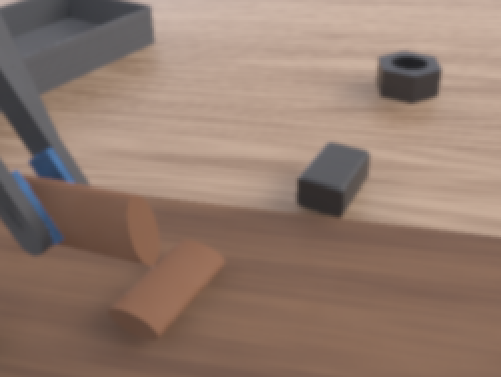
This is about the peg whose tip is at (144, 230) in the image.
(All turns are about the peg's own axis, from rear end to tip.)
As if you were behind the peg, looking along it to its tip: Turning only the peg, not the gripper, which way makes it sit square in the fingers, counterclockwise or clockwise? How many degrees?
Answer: 5° counterclockwise
